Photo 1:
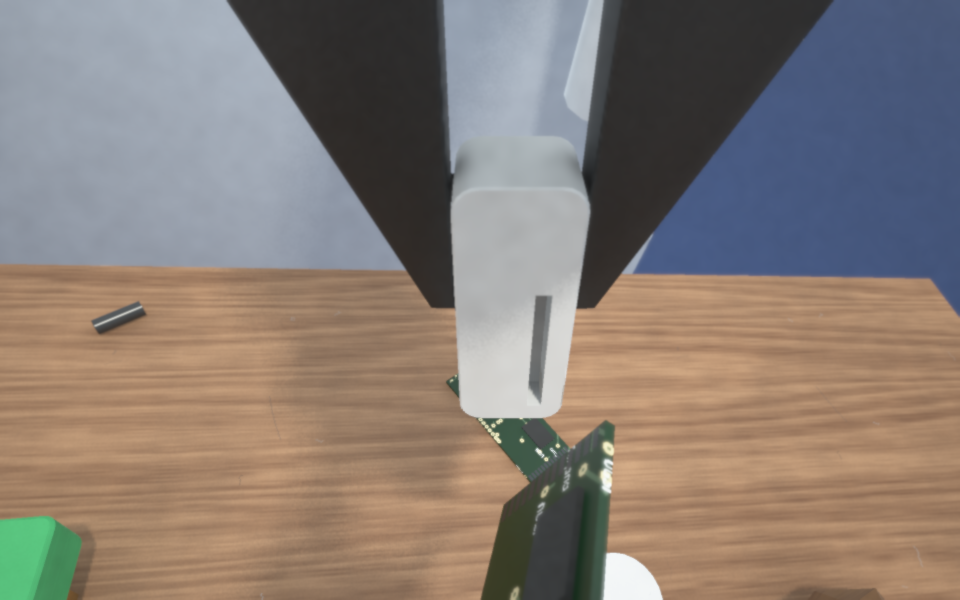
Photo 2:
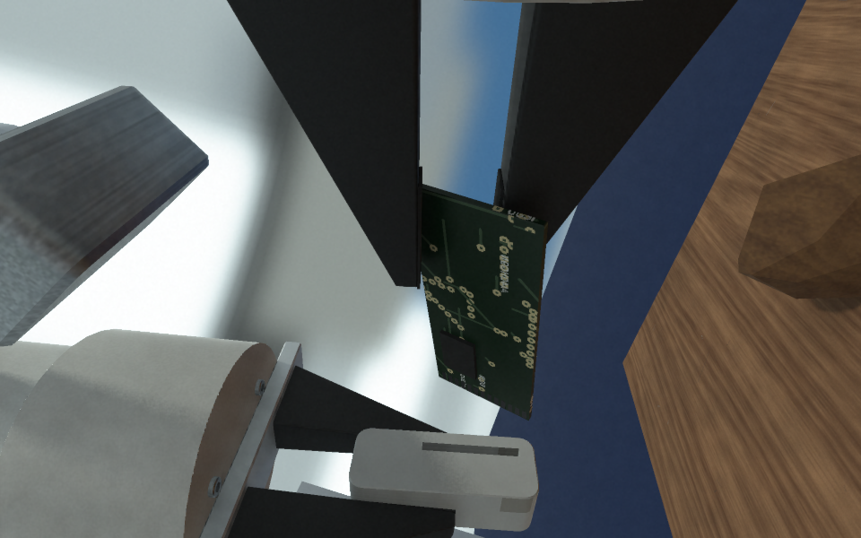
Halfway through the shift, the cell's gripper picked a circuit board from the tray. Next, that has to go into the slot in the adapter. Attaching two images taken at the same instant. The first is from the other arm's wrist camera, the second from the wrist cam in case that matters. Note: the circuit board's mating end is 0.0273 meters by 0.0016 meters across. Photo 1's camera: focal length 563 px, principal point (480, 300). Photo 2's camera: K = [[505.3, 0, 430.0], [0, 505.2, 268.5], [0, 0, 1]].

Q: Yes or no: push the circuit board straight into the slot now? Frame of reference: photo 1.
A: No. Swing the circuit board's tail end 12.3° to the right and 8.8° further from the camera, pivoting on its tip. Turn it 29.6° anticlockwise, as seen from its tail end. Shift the circuit board 1 mm to the left and 2 mm nearer to the camera. Then guide it straight in.
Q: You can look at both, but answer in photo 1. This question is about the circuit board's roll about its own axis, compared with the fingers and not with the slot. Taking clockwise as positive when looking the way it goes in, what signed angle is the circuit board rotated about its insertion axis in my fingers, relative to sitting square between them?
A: 31.0°
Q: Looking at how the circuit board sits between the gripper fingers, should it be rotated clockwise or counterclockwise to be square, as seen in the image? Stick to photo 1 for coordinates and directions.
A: Counterclockwise
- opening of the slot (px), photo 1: (538, 355)
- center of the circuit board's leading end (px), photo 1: (554, 467)
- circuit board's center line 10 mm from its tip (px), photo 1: (544, 525)
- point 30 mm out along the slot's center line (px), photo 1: (553, 516)
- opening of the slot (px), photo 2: (470, 449)
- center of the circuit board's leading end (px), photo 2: (483, 395)
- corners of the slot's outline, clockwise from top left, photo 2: (422, 442), (519, 448), (520, 456), (421, 450)
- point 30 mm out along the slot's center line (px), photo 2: (479, 375)
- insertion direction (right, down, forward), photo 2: [-0.03, 0.84, 0.55]
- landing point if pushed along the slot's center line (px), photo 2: (476, 446)
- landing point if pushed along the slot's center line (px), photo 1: (543, 362)
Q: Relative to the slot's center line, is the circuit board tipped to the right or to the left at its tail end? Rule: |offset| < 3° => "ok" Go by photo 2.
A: left
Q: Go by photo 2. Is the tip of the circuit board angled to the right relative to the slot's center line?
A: yes
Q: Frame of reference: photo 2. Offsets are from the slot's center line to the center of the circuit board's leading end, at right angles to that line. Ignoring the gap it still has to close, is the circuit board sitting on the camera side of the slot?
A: No
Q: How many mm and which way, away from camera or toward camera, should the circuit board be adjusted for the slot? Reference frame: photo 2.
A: 1 mm toward the camera.
